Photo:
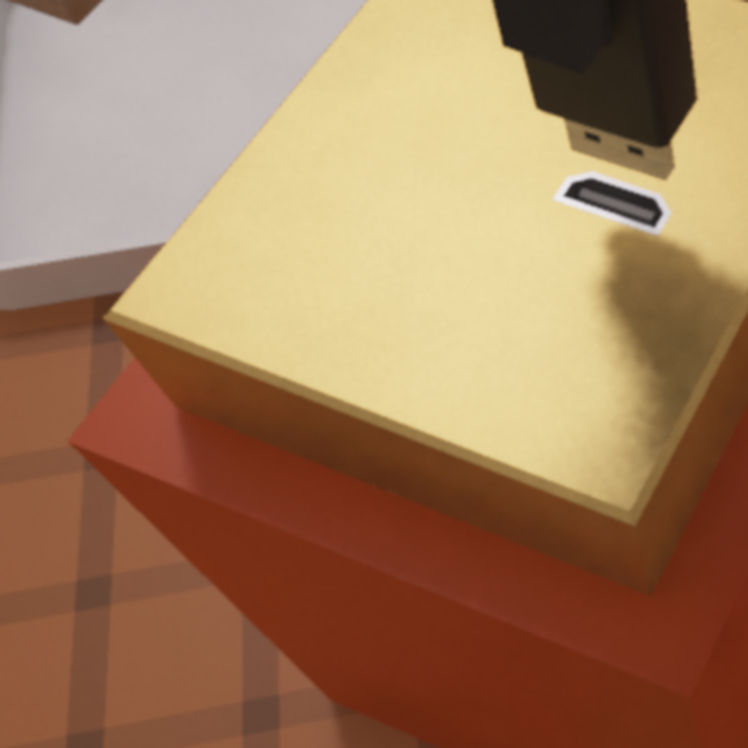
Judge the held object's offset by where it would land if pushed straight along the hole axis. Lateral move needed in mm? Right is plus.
-2 mm
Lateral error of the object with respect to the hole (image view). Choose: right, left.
Right
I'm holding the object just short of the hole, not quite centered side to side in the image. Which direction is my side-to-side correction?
Leftward.
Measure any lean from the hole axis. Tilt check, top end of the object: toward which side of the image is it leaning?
Left
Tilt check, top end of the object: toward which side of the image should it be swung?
Right
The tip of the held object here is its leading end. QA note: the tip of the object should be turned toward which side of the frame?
Left
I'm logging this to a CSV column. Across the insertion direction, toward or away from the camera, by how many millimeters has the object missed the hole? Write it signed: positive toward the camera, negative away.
2
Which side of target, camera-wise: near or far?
Near.
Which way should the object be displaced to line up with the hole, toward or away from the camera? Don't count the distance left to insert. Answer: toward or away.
away
